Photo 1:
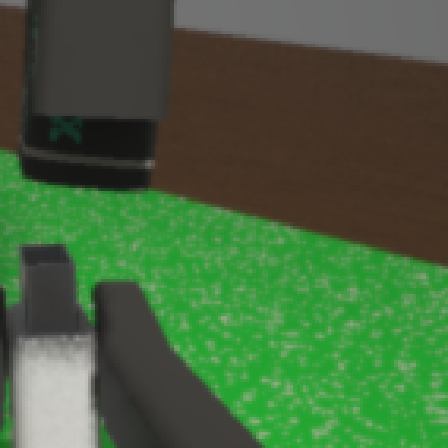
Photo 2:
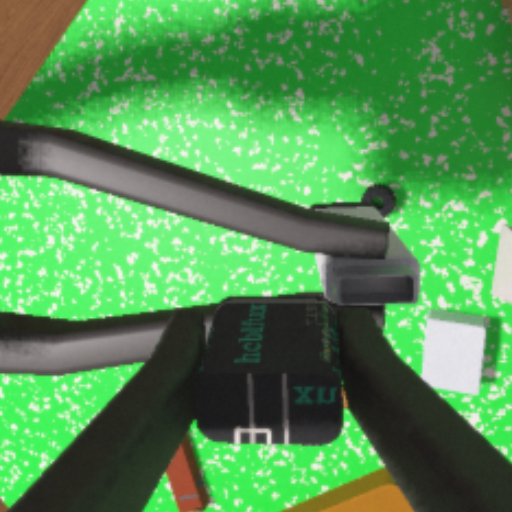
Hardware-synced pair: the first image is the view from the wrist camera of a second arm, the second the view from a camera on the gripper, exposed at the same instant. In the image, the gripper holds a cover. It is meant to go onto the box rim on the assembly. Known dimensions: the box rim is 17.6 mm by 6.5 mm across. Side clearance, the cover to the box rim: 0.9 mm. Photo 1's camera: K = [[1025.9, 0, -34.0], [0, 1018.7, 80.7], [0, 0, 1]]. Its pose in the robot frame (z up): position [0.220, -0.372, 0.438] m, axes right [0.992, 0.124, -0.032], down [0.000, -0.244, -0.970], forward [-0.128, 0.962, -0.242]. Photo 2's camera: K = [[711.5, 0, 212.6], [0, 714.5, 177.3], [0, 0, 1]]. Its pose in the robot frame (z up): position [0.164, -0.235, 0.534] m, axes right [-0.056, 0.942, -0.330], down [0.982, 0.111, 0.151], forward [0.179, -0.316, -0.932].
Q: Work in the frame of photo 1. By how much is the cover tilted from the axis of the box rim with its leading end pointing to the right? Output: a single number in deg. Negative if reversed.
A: -9

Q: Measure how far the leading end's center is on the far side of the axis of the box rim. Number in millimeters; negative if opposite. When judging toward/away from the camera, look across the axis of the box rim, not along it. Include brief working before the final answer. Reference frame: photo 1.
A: Photo 1: leading end at (78, 173), box rim at (45, 254)
Photo 2: leading end at (275, 324), box rim at (376, 290)
Let g be the gap along the axis, d the offset away from photo 1's camera, and s the offset to the right in photo 1
s ≈ 4.4 mm
In photo 1 it looks 8.6 mm out along the axis: 0.99 g + 0.16 d = 8.6
In photo 2 it looks -21.1 mm across the axis (right is positive): 0.88 d - 0.47 s = -21.1
Solving: g = 12.2 mm, d = -21.6 mm
Answer: -21.6

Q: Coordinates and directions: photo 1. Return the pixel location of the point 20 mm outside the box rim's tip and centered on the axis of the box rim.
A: (37, 102)

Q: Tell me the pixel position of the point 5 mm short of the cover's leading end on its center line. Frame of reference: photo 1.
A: (83, 128)

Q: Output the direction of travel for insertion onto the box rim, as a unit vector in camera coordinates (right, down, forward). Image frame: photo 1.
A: [0.05, 1.00, -0.01]

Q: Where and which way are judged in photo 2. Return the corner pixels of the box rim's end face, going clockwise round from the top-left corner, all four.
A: (335, 276), (418, 274), (418, 303), (335, 305)

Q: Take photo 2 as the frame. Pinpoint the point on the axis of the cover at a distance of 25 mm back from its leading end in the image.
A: (269, 394)

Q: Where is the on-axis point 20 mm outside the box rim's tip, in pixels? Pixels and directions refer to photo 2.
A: (391, 320)

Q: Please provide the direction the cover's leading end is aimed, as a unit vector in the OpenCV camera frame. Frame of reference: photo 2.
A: [0.13, -0.27, 0.95]

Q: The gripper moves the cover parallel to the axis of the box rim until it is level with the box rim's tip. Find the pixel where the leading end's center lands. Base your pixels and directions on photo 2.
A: (275, 305)

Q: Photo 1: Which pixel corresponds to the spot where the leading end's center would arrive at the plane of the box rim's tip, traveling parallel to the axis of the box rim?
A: (84, 286)
